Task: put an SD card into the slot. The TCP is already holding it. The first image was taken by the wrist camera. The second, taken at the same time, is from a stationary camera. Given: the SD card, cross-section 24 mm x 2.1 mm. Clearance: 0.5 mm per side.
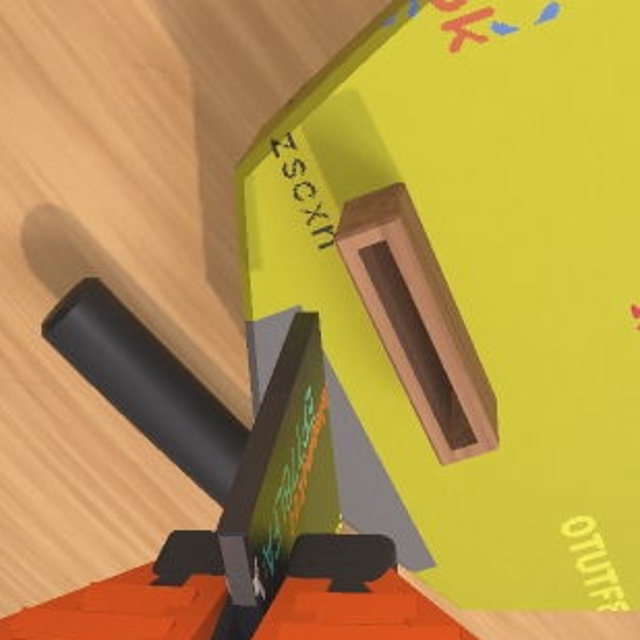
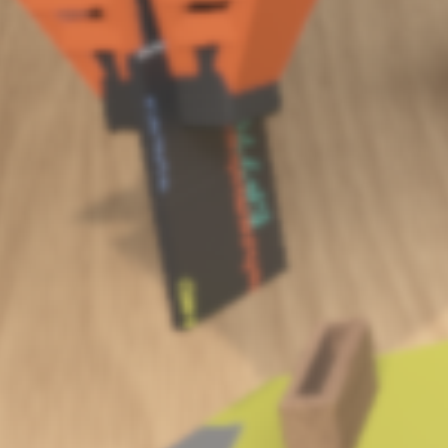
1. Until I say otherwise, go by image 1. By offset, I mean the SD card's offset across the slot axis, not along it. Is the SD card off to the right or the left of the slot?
It's off to the left.

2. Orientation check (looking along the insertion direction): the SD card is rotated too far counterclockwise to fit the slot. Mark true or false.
False

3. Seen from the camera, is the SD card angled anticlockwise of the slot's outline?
No

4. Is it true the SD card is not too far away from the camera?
No

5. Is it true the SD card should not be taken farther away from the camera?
Yes

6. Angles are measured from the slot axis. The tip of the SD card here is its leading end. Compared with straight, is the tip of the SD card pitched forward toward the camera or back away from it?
The tip is pitched back away from the camera.
